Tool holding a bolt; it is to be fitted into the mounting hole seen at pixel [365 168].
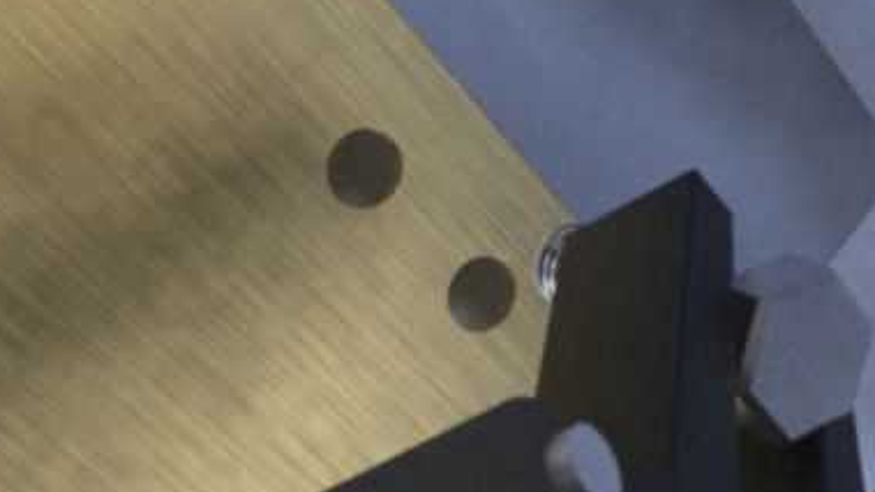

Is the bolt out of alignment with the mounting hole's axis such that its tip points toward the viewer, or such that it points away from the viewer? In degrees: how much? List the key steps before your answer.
Tip at (567, 263)
30 mm back along its center line: (765, 341)
If it were straight, that would be at (760, 325)
The difference has a component of 9.6 px away from the viewer
At about 9.73 px/mm, that's 9.6 / 9.73 = 1.0 mm
Its back end leans asin(1.0 / 30) = 2° that way, so its tip points toward the viewer
Final answer: Toward, 2°
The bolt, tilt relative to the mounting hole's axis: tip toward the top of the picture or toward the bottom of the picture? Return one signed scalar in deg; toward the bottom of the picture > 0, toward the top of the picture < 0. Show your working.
Tip at (567, 263)
30 mm back along its center line: (765, 341)
If it were straight, that would be at (760, 325)
The difference has a component of 13.8 px toward the bottom of the picture
At about 12.72 px/mm, that's 13.8 / 12.72 = 1.1 mm
Its back end leans asin(1.1 / 30) = 2° that way, so its tip points toward the top of the picture
Final answer: -2
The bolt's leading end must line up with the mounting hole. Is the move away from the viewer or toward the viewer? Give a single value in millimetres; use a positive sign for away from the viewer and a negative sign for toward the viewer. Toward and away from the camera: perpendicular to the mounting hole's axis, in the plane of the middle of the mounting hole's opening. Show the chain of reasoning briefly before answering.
Tip at (567, 263), mounting hole at (365, 168)
Gap along the axis ≈ 31.7 mm
Pushed straight in, it lands at (422, 216)
Its miss has a component of 69.4 px away from the viewer
Scale that way ≈ 8.36 px/mm
Offset = 69.4 / 8.36 = 8.3 mm
Final answer: -8.3
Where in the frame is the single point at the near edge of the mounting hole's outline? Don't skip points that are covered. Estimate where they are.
(328, 157)
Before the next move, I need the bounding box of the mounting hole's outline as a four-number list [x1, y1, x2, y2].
[326, 128, 402, 208]
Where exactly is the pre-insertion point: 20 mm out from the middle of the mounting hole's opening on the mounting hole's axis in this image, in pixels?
(447, 192)
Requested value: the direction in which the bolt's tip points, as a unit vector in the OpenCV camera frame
[-0.59, -0.13, 0.79]
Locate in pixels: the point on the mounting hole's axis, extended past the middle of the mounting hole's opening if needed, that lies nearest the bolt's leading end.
(504, 208)
